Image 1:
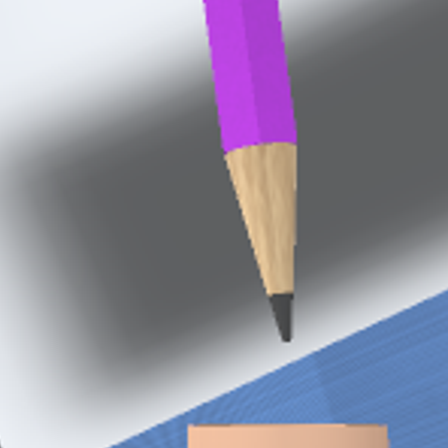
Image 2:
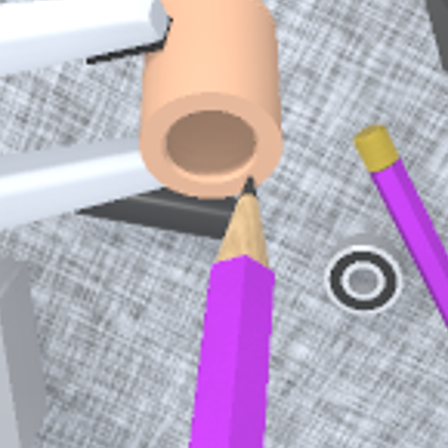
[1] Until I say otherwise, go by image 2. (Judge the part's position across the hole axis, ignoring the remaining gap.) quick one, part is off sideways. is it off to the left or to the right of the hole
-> to the right
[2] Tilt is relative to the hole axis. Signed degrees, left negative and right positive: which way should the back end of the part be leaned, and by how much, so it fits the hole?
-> +4°
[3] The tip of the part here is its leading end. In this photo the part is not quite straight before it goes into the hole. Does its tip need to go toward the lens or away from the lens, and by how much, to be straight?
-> Toward the lens, 7°
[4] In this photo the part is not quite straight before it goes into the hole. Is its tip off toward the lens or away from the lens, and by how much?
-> Away from the lens, 7°
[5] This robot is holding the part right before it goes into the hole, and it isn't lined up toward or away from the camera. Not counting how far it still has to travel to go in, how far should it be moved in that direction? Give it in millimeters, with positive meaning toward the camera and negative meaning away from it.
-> -2.8 mm
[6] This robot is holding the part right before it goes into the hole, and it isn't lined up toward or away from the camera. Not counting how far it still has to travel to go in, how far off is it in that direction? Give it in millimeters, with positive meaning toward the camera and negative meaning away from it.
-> +2.8 mm
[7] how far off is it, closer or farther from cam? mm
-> closer, 2.8 mm
